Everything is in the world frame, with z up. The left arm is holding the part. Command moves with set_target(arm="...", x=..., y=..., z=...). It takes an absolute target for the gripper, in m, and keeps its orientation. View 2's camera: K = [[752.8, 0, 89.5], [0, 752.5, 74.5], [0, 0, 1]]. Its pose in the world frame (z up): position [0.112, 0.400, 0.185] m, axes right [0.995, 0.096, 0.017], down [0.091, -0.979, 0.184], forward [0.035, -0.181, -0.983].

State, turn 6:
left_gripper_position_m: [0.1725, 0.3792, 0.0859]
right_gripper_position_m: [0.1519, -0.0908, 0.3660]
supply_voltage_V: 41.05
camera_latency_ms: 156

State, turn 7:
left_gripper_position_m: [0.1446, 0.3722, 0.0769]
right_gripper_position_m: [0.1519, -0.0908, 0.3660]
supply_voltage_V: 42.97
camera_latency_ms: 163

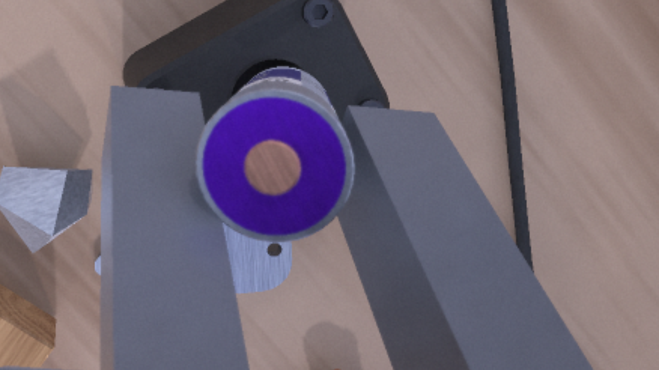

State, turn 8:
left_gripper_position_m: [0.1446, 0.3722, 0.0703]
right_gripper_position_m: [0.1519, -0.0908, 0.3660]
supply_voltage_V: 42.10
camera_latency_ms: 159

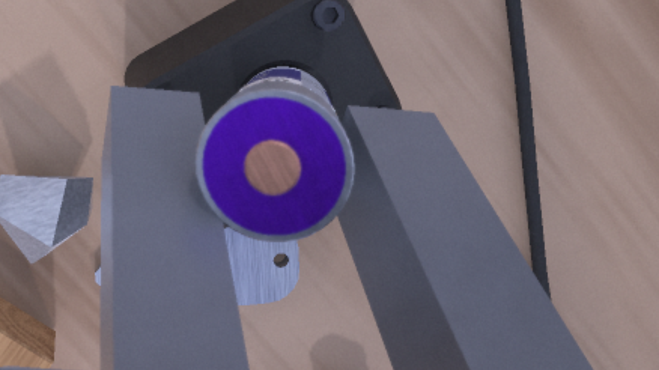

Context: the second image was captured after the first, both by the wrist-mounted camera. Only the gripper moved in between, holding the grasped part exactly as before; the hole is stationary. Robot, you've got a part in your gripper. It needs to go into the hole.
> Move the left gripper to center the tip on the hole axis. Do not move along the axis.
set_target(arm="left", x=0.1457, y=0.3719, z=0.0703)
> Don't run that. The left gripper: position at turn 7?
[0.1446, 0.3722, 0.0769]
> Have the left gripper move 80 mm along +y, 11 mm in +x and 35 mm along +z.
set_target(arm="left", x=0.1556, y=0.4522, z=0.1053)
